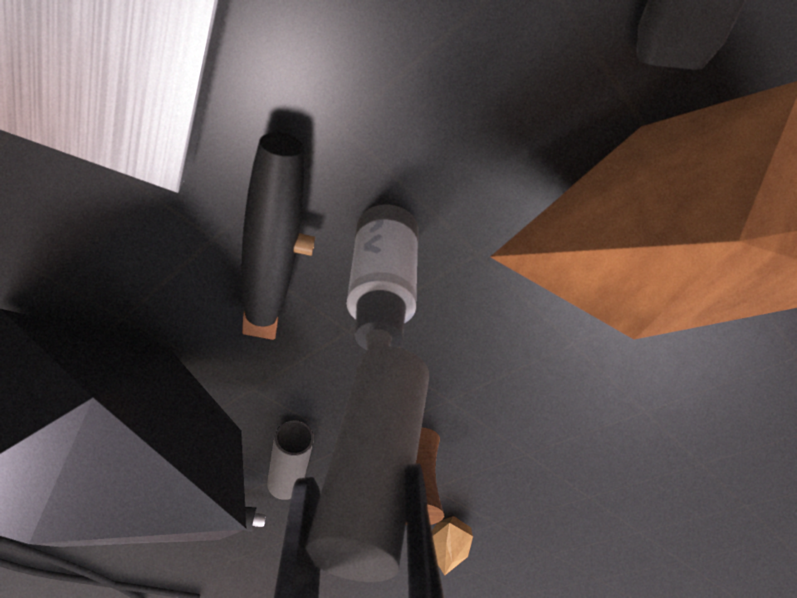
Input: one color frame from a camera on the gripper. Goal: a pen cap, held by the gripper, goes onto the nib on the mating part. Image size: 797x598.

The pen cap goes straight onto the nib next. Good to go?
No. Swing the pen cap's back end 7 degrees right and 4 degrees away from the camera, pivoting on its leading end. Shift the pen cap 4.2 mm left. Then guide it straight on.
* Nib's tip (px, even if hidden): (376, 359)
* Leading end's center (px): (393, 370)
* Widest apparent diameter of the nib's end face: 16 px
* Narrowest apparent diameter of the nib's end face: 10 px
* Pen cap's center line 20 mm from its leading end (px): (378, 441)
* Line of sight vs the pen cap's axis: 50 degrees
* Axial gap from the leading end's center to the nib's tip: 3.0 mm
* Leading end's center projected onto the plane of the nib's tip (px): (394, 360)
